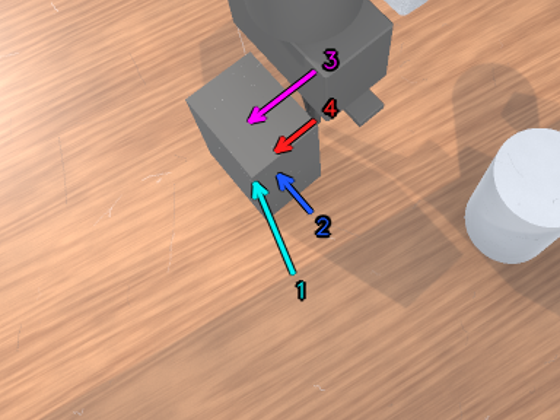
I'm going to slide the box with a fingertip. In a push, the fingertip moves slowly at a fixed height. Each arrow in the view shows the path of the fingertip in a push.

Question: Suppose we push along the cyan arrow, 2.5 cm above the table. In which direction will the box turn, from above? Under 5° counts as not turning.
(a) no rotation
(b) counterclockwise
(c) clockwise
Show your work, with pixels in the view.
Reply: The push goes from (292, 272) to (255, 184).
In the view, it goes mostly up.
The center of mass is at (258, 140). Projected to the push's height, it's at (261, 151).
The push's line passes left of the center of mass.
Pushing up, left of the center of mass, turns it clockwise.
Answer: c
